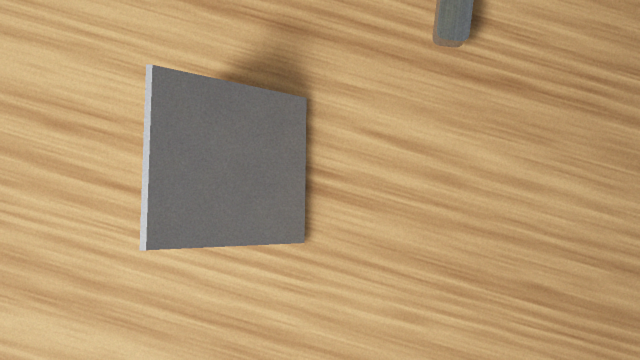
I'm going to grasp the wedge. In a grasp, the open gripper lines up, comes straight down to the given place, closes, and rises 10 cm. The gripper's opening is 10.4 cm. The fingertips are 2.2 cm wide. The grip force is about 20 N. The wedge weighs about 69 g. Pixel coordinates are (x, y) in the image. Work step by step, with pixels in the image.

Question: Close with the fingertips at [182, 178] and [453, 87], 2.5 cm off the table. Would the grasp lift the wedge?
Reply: Way in: a finger hits the wedge at [143, 142].
Answer: No
